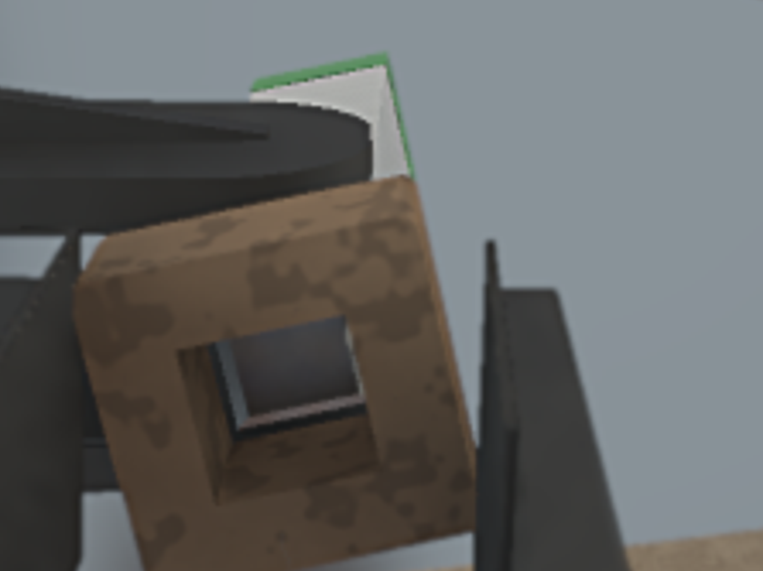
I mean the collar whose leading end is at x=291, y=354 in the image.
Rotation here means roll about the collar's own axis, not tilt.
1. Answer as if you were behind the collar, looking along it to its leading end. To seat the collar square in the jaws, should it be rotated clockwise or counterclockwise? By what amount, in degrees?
clockwise, 13.9 degrees
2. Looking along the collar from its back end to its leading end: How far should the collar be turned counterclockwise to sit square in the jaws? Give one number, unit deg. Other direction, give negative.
-13.9
